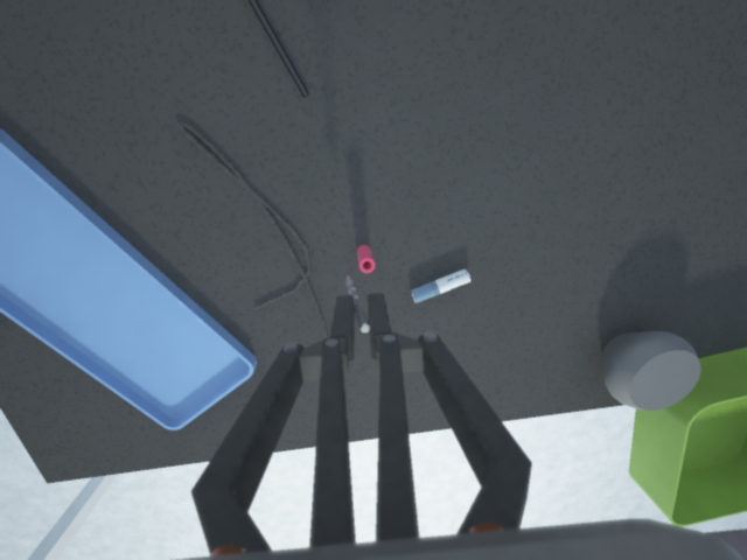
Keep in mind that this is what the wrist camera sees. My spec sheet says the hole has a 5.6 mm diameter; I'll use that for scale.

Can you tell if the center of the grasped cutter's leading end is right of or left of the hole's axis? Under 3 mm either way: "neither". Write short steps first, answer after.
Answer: Leading end at (348, 278), hole at (367, 265)
Gap along the axis ≈ 3.4 mm
Pushed straight in, it lands at (348, 277)
Its miss has a component of 20.5 px left
Scale that way ≈ 1.58 px/mm
Offset = 20.5 / 1.58 = 13.0 mm
So: Left
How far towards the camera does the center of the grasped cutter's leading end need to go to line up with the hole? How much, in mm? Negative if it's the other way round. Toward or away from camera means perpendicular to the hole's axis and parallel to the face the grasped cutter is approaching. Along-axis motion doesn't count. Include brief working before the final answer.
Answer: Leading end at (348, 278), hole at (367, 265)
Gap along the axis ≈ 3.4 mm
Pushed straight in, it lands at (348, 277)
Its miss has a component of 8.8 px farther from the camera
Scale that way ≈ 1.49 px/mm
Offset = 8.8 / 1.49 = 5.9 mm
So: +5.9
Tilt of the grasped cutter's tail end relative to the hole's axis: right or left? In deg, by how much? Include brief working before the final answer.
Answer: Leading end at (348, 278)
50 mm back along its center line: (361, 315)
If it were straight, that would be at (349, 314)
The difference has a component of 10.9 px right
At about 2.07 px/mm, that's 10.9 / 2.07 = 5.3 mm
Its tail end leans asin(5.3 / 50) = 6° that way, so its leading end points left
So: 6 degrees right
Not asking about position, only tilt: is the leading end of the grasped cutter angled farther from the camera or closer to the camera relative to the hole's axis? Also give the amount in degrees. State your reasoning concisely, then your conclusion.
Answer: If it were straight, the grasped cutter would be seen about 20° from end-on
It's seen about 22° from end-on
Its tail end leans 22 - 20 = 2° farther from the camera, so its leading end points closer to the camera
So: 2 degrees closer
